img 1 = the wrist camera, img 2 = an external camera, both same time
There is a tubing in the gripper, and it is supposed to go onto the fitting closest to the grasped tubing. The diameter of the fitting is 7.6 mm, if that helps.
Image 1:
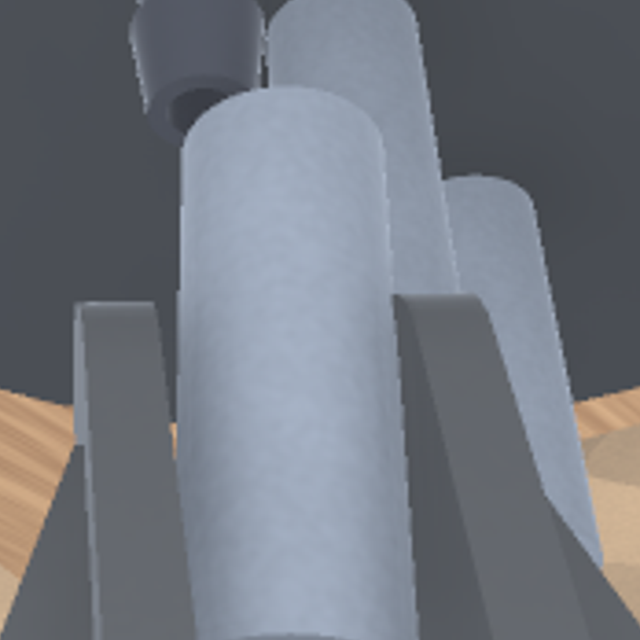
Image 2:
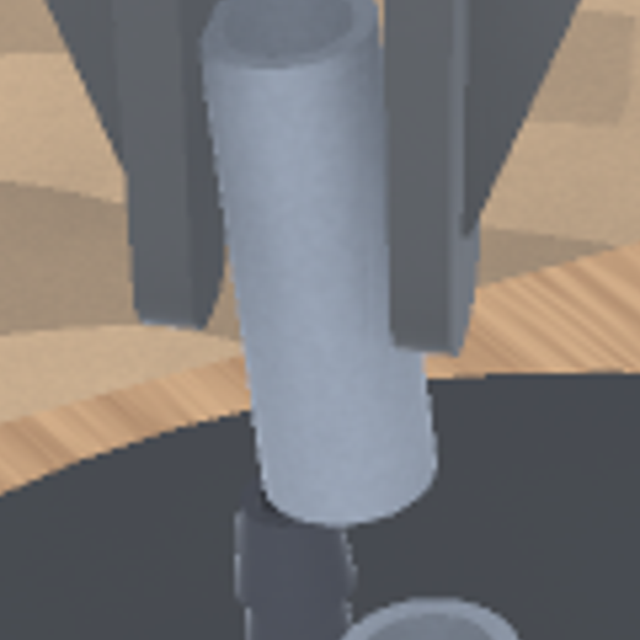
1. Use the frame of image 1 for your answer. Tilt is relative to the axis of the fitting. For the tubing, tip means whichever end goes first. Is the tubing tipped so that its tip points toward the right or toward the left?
Its tip points toward the right.
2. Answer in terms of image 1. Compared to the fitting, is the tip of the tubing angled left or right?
Right.
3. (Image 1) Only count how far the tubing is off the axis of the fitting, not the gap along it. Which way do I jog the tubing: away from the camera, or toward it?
toward
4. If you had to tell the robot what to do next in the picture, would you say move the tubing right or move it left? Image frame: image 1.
I'd say move it left.
